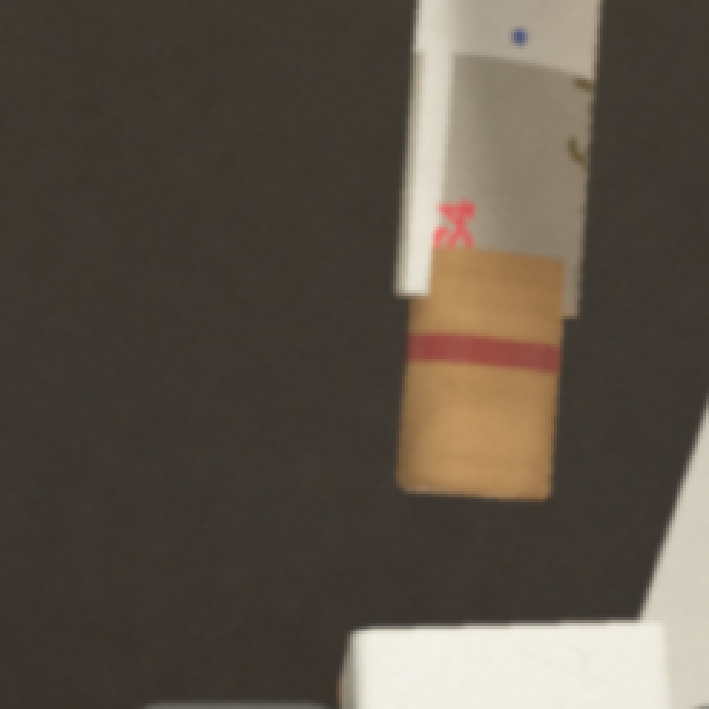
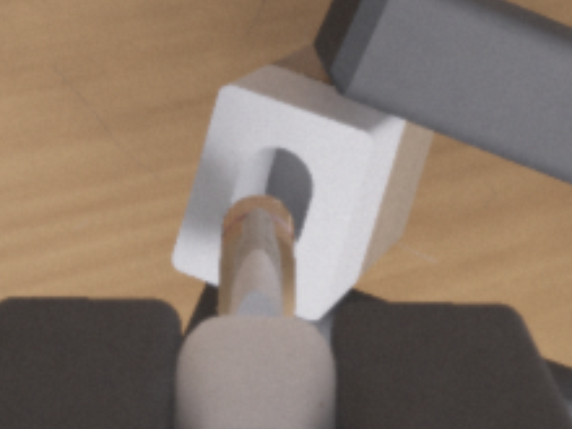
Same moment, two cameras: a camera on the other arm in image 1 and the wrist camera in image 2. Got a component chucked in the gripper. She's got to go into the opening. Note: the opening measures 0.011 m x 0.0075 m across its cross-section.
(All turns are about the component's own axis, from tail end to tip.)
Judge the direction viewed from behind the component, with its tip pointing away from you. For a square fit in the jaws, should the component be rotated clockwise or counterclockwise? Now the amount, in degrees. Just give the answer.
0°
